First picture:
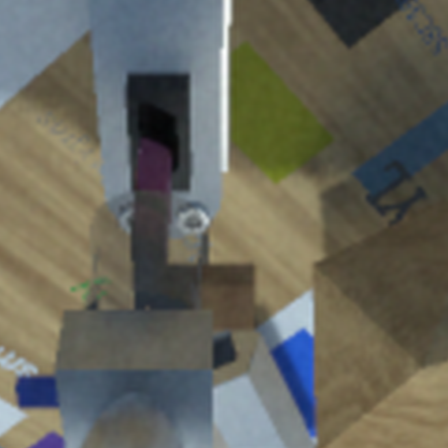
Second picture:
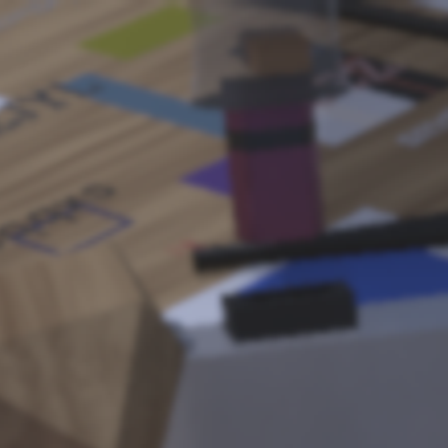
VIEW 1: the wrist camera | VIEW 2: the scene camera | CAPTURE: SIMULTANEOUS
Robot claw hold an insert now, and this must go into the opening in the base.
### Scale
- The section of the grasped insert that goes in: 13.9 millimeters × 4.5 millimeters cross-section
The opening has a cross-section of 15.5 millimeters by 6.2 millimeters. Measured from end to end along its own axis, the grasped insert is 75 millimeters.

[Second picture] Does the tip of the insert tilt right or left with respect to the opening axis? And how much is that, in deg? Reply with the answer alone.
0°
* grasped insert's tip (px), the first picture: (156, 174)
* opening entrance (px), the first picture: (159, 144)
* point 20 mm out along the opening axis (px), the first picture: (153, 220)
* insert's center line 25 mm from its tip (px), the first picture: (148, 281)
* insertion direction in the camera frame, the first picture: [0.00, -0.64, 0.77]
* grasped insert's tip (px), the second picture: (282, 237)
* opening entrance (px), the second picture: (287, 293)
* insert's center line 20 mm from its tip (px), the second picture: (270, 100)
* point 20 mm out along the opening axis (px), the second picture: (275, 158)
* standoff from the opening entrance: 8.4 mm
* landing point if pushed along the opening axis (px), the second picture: (287, 293)
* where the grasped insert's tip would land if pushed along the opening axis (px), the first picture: (159, 144)
